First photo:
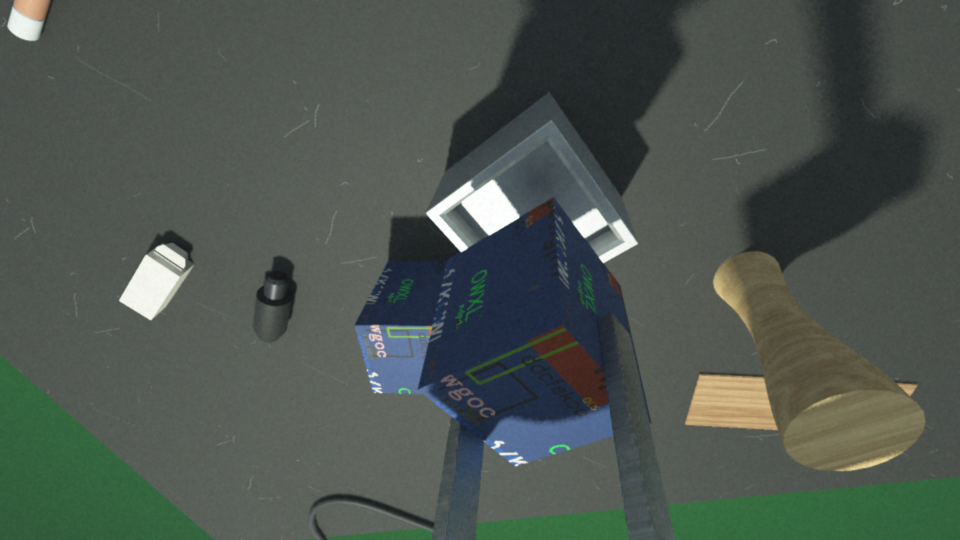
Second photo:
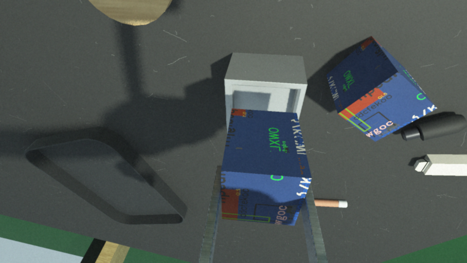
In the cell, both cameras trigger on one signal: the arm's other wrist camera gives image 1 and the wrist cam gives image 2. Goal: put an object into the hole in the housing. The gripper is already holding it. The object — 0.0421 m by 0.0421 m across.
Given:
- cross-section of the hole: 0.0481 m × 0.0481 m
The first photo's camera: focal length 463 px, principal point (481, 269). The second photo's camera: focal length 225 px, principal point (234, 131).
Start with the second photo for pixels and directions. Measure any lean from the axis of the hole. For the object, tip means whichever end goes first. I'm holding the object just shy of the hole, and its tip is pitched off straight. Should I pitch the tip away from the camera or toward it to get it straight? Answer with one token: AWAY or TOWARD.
TOWARD

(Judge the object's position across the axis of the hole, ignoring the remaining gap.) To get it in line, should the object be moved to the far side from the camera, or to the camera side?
To the far side from the camera, 3.0 mm.

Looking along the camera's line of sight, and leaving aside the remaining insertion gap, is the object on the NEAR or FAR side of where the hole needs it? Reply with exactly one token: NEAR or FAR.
NEAR

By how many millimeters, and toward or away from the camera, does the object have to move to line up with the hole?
3.0 mm away from the camera.

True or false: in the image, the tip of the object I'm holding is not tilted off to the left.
False
